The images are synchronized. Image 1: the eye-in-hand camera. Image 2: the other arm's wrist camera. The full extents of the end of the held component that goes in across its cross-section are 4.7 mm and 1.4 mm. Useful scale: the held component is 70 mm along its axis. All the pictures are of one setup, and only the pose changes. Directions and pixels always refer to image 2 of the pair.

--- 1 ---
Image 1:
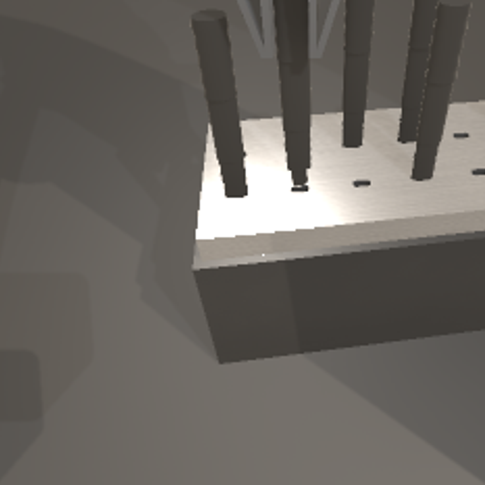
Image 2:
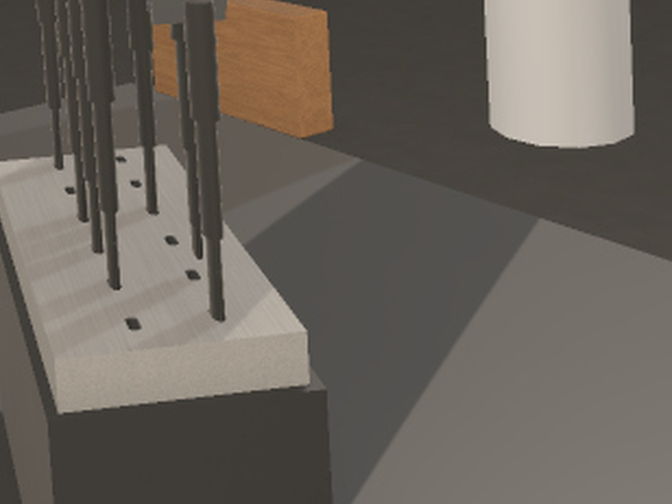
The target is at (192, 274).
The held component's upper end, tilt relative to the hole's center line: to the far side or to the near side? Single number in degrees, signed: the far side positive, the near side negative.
0
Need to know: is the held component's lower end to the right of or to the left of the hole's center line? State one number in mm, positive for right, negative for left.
1
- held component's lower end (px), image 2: (198, 256)
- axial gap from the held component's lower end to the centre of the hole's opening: 4 mm

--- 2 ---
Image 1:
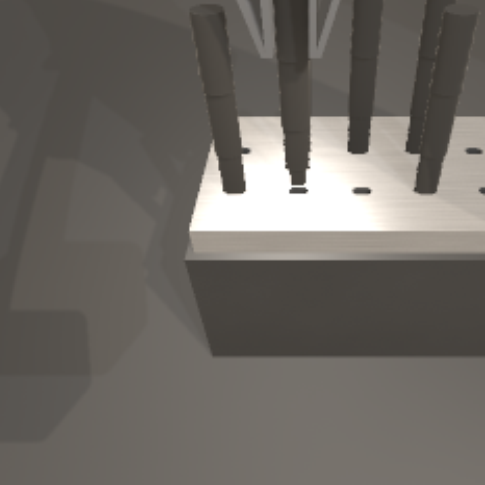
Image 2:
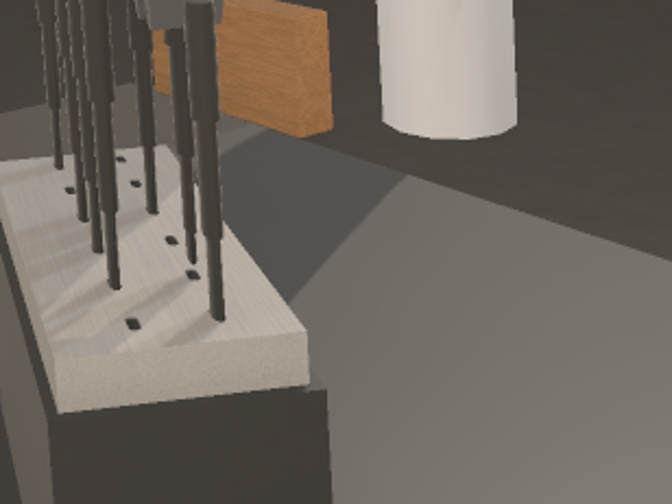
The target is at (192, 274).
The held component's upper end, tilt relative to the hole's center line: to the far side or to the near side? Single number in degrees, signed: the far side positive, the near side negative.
0
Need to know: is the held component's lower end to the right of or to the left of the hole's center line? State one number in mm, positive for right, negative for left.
0
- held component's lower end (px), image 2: (192, 261)
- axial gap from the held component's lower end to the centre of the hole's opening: 3 mm

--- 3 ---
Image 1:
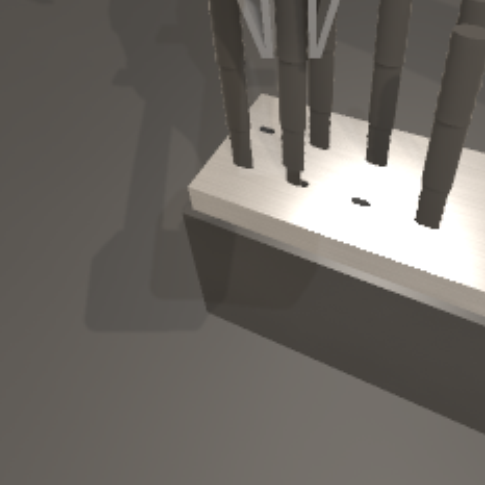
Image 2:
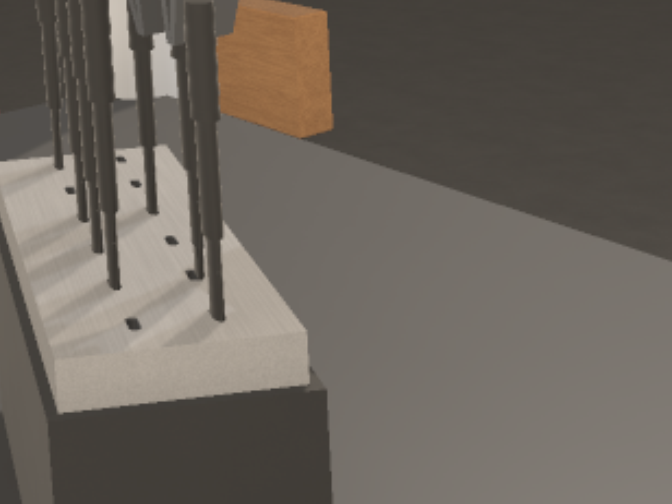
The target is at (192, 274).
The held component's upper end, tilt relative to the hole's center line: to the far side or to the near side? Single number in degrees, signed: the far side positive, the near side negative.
1
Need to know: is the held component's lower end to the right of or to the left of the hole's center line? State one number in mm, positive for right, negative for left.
1
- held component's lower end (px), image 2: (200, 276)
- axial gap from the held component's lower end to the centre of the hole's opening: 0 mm

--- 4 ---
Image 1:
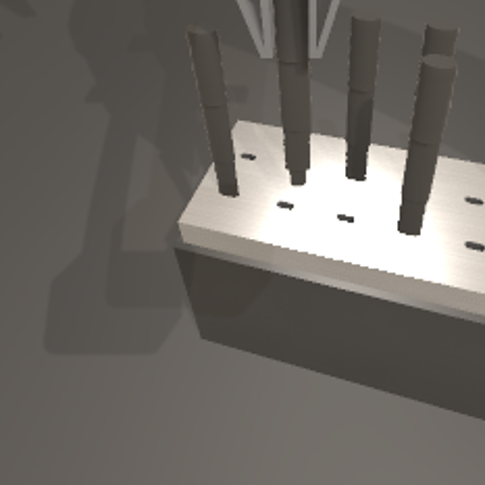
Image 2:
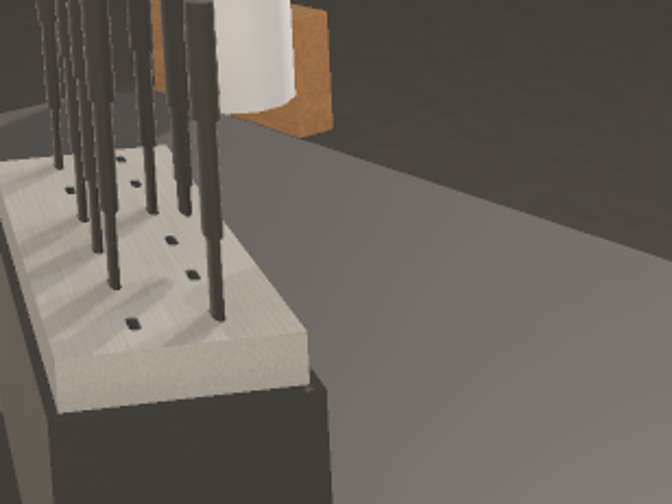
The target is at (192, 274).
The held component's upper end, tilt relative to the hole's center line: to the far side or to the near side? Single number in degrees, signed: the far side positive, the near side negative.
0
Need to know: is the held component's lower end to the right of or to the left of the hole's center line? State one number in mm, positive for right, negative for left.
-1
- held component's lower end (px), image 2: (185, 214)
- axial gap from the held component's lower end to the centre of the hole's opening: 12 mm

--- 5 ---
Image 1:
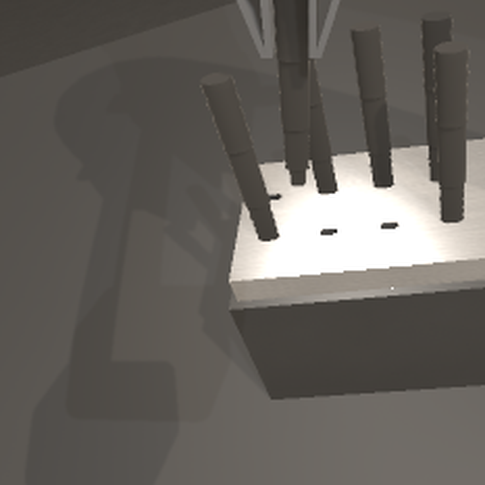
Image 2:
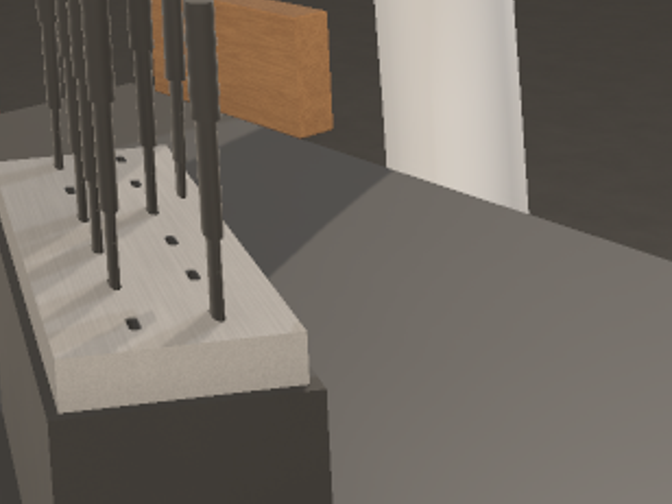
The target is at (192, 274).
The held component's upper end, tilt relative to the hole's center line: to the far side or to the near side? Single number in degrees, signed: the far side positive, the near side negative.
9
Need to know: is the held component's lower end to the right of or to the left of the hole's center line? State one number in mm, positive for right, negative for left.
-1
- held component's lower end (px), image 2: (181, 196)
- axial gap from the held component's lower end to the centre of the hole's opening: 20 mm
